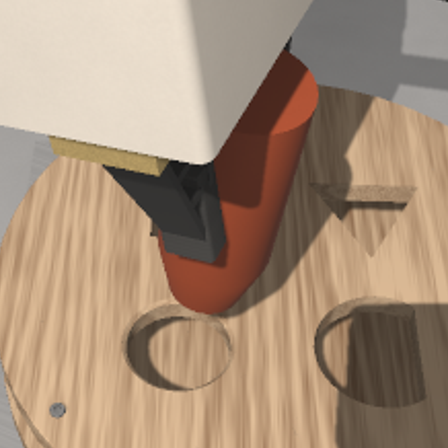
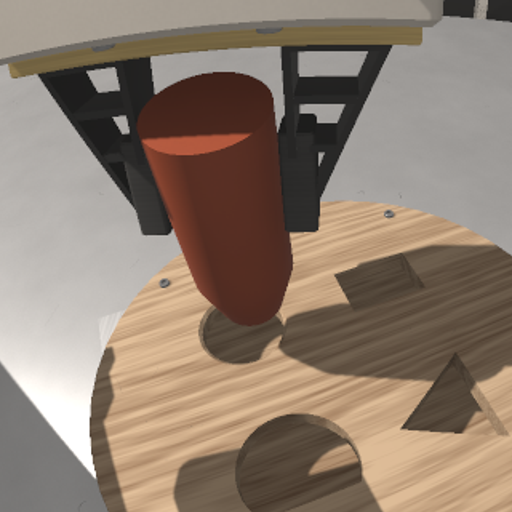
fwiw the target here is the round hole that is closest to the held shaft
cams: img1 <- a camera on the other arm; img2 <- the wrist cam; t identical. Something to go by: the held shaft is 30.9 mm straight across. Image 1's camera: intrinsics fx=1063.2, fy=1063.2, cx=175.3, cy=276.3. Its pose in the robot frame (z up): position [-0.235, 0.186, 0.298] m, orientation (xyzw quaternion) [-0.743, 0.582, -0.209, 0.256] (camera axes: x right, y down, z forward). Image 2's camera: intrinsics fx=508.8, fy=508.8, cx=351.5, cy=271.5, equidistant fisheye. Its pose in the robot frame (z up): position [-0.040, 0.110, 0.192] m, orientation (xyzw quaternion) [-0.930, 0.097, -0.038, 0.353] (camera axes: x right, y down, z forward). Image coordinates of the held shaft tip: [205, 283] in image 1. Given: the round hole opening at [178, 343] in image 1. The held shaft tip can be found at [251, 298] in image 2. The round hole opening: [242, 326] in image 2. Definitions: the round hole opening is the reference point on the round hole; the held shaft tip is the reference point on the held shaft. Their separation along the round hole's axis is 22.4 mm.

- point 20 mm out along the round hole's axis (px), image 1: [179, 302]
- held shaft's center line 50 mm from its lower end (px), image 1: [232, 163]
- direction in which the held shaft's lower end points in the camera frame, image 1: [-0.11, 0.59, 0.80]
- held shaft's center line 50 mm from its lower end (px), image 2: [223, 191]
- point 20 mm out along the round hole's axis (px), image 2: [232, 292]
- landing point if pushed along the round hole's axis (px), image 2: [261, 336]
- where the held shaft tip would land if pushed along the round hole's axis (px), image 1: [202, 329]
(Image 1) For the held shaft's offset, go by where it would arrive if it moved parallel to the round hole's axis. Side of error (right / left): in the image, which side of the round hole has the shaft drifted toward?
Right
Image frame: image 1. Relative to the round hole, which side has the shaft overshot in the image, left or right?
Right
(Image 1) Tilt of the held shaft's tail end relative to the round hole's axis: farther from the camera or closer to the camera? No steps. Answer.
closer
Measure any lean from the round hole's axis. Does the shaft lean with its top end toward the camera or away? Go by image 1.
toward
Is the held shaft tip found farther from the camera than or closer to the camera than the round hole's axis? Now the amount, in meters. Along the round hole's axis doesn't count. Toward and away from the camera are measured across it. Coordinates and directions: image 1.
farther, 0.0053 m
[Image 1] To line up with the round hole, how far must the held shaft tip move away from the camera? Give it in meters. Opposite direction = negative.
-0.0053
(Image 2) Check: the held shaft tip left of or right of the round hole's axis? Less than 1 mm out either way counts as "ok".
right
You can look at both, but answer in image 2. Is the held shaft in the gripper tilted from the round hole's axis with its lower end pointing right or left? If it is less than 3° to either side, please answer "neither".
neither
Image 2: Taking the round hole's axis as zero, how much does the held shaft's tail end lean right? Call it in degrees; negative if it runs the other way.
-1
